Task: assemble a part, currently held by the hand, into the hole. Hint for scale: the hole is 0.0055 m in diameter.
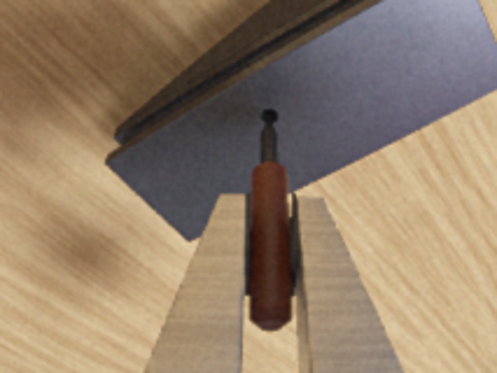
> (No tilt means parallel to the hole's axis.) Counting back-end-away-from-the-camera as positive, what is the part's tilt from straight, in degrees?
6 degrees

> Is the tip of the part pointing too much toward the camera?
Yes
